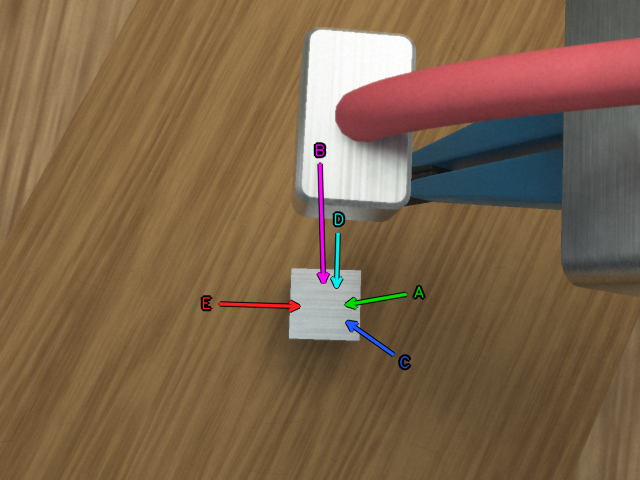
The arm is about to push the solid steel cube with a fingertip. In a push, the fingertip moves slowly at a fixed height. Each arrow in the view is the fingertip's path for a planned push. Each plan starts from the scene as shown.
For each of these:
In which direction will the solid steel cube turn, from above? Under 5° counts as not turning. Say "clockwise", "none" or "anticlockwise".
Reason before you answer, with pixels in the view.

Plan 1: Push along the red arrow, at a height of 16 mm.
Center of mass: (324, 306)
Path: (220, 303) to (298, 306)
The line of the push goes through the center of mass.
That leaves almost no lever to turn it.
Answer: none

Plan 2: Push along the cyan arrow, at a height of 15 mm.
Center of mass: (324, 306)
Path: (338, 233) to (336, 286)
Looking along the push, its line passes 5 mm left of the center of mass.
Pushing on the left turns it clockwise.
Answer: clockwise
